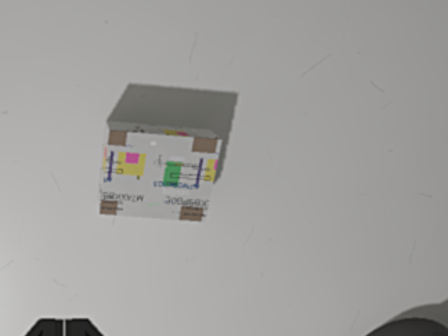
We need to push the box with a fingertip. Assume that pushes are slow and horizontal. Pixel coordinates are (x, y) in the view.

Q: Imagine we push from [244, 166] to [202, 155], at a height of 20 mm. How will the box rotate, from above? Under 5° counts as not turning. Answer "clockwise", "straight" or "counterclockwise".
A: counterclockwise
